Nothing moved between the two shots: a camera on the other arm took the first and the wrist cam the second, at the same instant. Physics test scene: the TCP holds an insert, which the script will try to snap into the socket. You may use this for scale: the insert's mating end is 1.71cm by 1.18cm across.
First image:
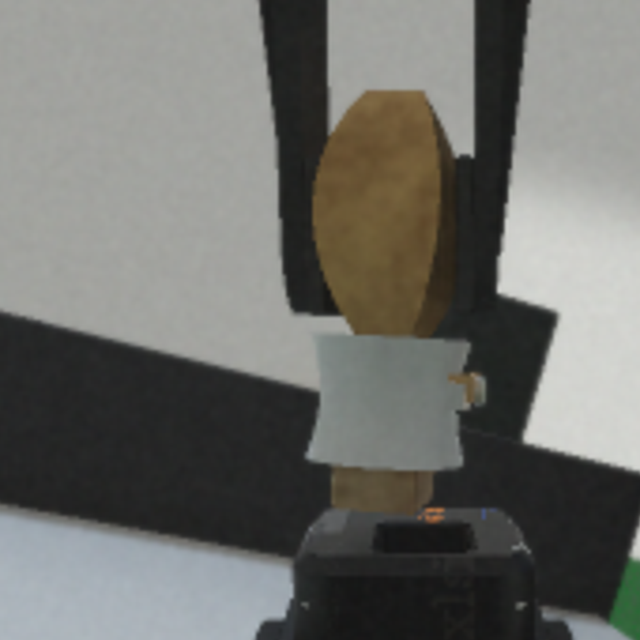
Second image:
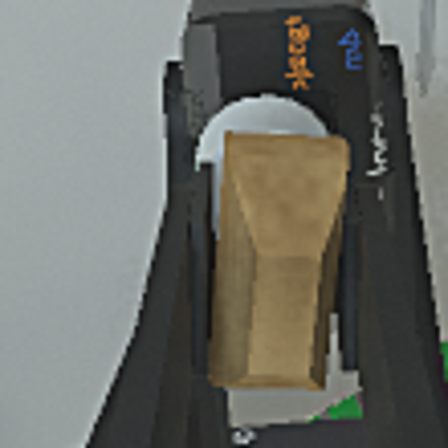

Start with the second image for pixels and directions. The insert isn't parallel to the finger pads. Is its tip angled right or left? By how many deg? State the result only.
3 degrees left
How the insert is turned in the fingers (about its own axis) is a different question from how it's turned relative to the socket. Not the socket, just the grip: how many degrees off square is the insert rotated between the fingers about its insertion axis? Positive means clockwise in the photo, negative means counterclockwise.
5°
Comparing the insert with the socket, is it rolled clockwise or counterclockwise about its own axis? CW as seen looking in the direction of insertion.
clockwise
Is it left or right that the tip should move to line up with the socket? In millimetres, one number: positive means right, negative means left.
6
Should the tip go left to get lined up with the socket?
no
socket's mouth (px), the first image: [424, 536]
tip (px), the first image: [383, 504]
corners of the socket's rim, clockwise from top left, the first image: [380, 523], [466, 523], [473, 551], [376, 551]
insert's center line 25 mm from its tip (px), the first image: [393, 327]
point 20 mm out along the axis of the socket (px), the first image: [424, 397]
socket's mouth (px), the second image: [296, 144]
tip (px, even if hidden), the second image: [262, 155]
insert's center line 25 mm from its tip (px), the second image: [270, 215]
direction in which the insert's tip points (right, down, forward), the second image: [-0.10, -0.25, 0.96]
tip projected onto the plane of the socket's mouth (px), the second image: [262, 145]
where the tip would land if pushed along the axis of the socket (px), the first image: [384, 535]
